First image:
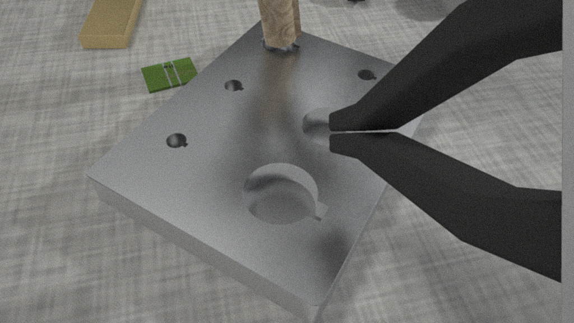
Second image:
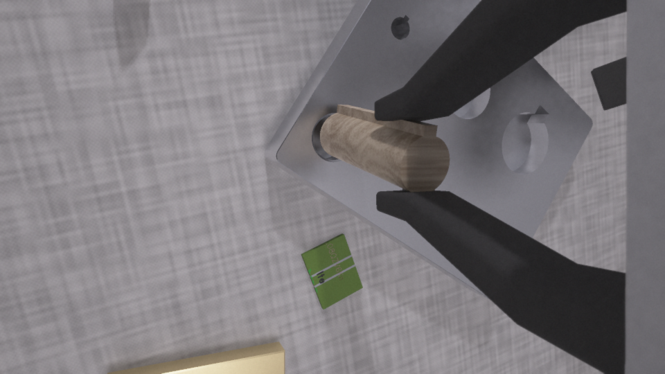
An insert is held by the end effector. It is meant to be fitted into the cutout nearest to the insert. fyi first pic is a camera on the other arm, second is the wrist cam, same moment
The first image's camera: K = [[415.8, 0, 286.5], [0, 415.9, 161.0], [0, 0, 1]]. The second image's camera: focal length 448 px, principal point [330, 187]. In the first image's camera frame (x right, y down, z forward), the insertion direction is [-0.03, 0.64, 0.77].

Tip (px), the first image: [280, 37]
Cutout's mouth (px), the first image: [278, 42]
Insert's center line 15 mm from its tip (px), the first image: [277, 16]
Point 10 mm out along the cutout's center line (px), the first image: [278, 27]
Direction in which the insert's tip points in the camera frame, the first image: [0.11, 0.58, 0.81]
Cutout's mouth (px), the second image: [334, 137]
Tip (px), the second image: [340, 134]
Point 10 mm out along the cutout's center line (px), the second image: [344, 138]
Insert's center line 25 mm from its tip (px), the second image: [370, 145]
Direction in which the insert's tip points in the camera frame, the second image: [-0.45, -0.27, 0.85]
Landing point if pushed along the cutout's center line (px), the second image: [336, 134]
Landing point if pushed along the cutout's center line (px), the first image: [280, 43]
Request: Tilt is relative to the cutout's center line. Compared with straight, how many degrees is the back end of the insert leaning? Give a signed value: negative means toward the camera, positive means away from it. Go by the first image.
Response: -4°
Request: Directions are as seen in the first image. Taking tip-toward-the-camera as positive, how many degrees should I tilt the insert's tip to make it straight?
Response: 4 degrees
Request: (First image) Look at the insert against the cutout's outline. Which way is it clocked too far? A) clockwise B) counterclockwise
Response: B
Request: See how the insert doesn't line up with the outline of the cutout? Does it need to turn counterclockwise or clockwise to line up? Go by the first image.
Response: clockwise
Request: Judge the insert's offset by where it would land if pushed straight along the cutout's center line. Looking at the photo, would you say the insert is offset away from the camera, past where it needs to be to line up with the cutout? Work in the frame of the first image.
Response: No
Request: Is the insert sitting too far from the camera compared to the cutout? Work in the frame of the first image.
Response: No
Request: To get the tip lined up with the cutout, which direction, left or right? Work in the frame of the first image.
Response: Left
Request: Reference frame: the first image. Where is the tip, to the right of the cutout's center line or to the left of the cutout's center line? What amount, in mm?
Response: 1.4 mm right
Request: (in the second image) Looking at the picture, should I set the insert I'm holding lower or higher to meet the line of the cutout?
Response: lower
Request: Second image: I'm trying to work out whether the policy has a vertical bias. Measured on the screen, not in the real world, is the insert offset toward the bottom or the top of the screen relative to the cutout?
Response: Top
